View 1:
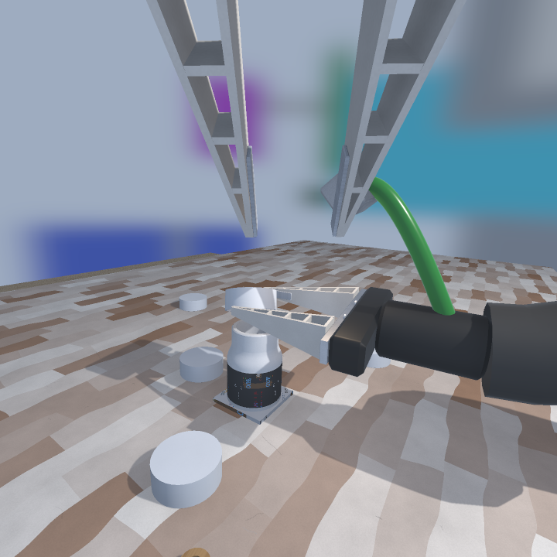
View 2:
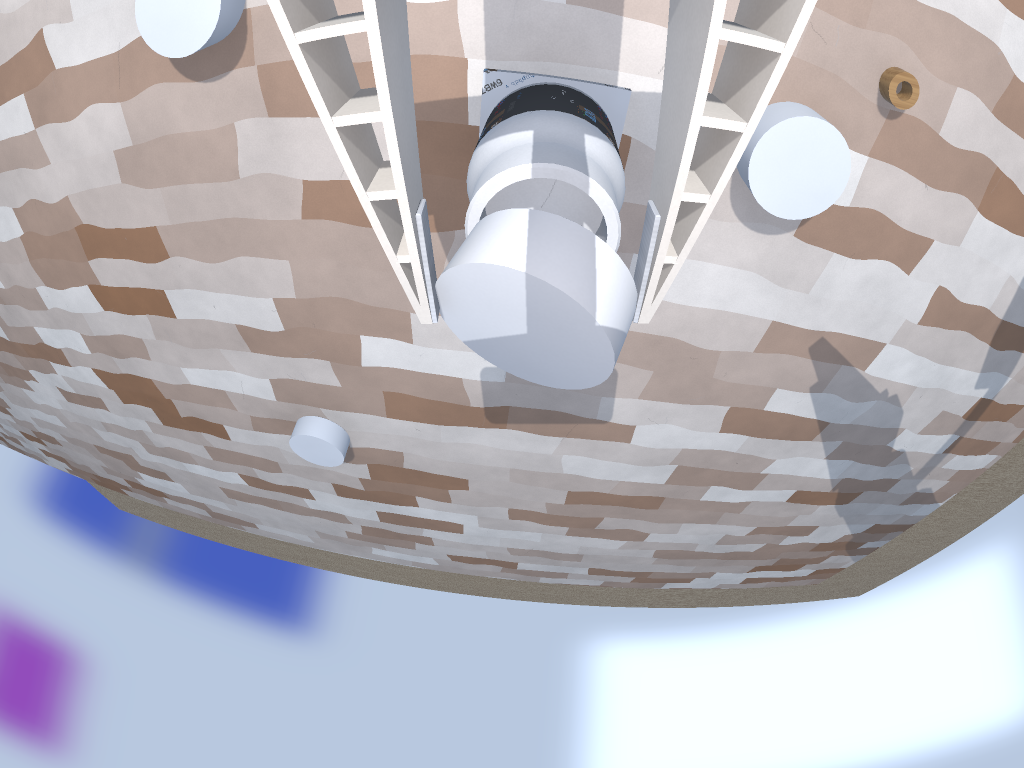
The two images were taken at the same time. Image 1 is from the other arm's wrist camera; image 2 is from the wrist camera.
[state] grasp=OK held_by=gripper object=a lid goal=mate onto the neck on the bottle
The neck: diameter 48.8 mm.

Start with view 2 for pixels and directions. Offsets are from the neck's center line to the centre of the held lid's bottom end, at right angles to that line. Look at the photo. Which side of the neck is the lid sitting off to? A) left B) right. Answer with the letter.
B

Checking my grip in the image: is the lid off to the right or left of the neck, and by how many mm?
Right, 2.9 mm

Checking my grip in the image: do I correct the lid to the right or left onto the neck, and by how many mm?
Left, 2.9 mm

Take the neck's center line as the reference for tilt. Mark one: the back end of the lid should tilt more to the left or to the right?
right

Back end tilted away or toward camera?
away

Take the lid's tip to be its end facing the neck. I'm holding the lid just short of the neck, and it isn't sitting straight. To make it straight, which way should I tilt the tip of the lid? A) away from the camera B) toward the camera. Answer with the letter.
A

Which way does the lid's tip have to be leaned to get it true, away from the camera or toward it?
Away

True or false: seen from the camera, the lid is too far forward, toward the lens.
False
